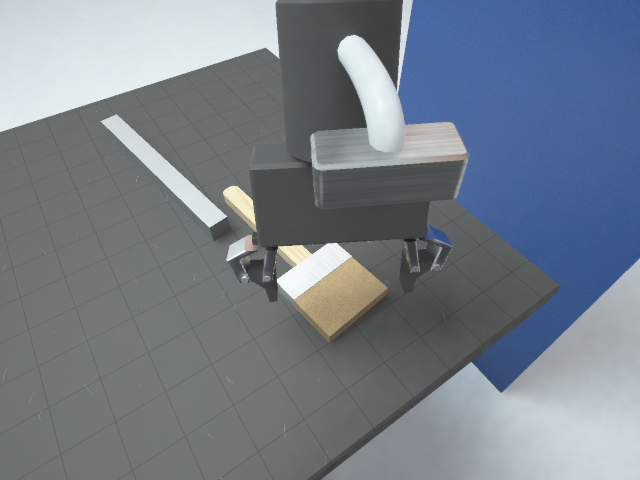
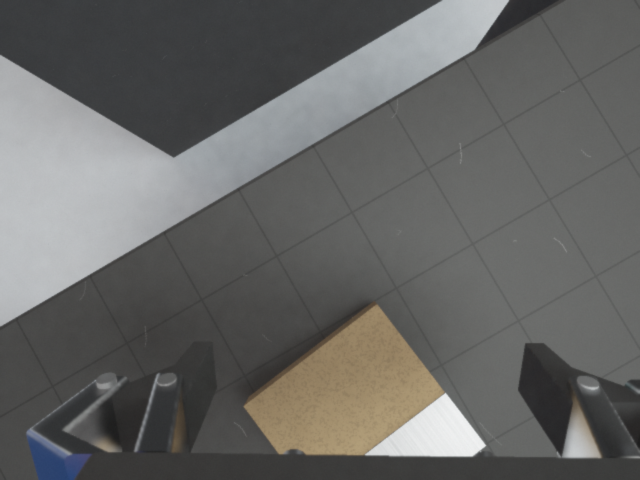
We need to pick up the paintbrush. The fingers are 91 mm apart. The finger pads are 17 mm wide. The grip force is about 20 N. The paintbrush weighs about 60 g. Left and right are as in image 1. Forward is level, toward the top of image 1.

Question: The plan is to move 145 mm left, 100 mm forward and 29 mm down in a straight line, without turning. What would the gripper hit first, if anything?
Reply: Nothing
